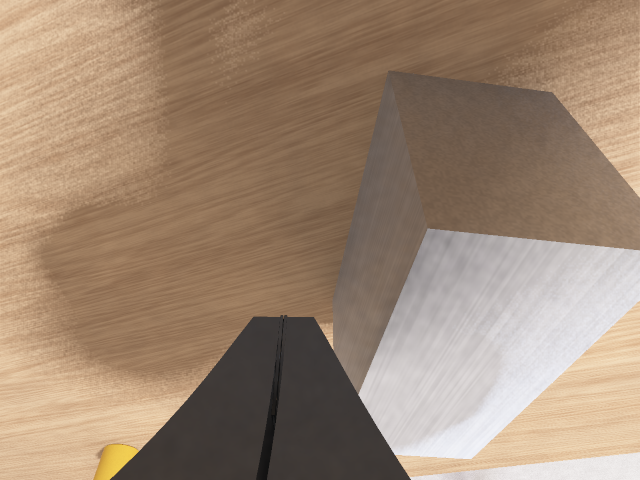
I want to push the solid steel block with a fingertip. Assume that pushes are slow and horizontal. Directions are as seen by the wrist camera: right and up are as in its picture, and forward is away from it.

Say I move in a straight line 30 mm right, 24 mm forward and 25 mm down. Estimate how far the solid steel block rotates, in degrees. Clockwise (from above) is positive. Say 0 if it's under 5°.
-27

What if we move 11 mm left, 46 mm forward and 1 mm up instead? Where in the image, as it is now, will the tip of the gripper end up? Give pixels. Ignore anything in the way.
(265, 299)

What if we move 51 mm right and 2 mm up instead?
(475, 315)

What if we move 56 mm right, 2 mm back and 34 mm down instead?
(496, 455)

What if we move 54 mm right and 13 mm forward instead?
(472, 316)

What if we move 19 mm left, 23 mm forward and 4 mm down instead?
(231, 322)

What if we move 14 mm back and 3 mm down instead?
(279, 349)

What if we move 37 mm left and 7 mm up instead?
(146, 296)

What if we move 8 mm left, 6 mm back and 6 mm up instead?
(251, 305)
